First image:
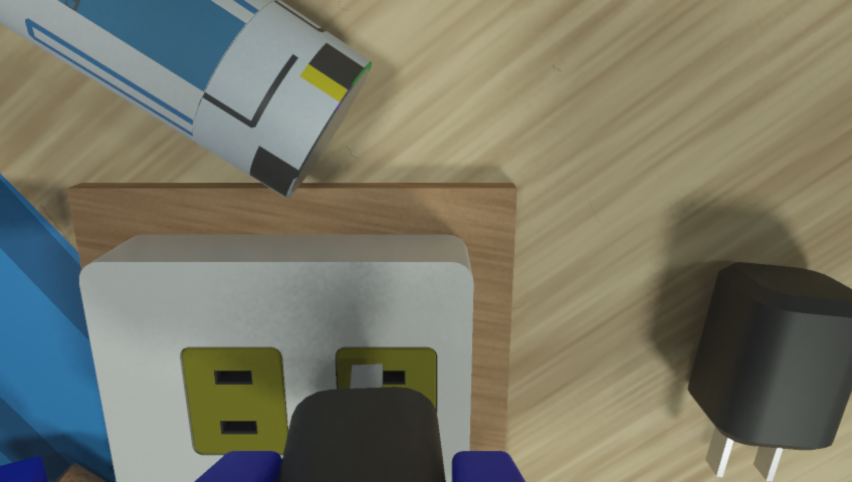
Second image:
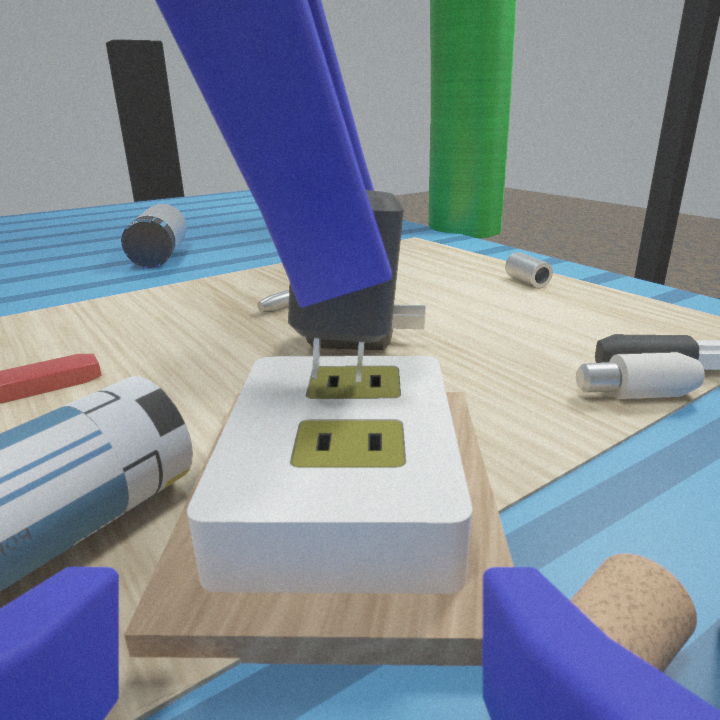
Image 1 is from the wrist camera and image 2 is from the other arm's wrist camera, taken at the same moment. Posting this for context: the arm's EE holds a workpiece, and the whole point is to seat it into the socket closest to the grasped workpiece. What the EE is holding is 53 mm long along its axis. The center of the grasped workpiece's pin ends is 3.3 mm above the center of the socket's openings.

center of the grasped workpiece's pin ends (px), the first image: [368, 391]
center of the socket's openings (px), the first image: [387, 402]
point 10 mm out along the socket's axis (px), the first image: [384, 430]
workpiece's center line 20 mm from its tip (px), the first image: [365, 459]
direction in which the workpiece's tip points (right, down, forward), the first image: [-0.07, -0.39, 0.92]
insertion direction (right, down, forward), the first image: [0.00, -0.30, 0.96]
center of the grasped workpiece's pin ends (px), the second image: [336, 377]
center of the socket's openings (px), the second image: [354, 381]
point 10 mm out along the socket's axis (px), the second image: [353, 350]
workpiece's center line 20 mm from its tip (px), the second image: [341, 311]
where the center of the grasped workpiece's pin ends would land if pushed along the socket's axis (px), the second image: [337, 387]
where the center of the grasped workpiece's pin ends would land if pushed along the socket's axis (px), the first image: [369, 383]
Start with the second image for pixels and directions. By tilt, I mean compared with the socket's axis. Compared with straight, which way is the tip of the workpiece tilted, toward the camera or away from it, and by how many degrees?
Toward the camera, 4°
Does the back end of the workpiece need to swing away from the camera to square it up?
No
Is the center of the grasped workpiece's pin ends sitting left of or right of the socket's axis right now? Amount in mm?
left, 5.1 mm
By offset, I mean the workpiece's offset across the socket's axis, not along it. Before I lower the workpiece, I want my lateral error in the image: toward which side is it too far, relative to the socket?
The left.
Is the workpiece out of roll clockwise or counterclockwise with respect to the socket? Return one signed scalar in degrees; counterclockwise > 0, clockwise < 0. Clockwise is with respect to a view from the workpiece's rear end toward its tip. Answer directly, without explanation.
0
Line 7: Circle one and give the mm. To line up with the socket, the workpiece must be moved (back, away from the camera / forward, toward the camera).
Back, away from the camera, 3.4 mm
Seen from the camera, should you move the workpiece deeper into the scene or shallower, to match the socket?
Deeper
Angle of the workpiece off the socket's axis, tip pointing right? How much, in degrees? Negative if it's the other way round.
-6
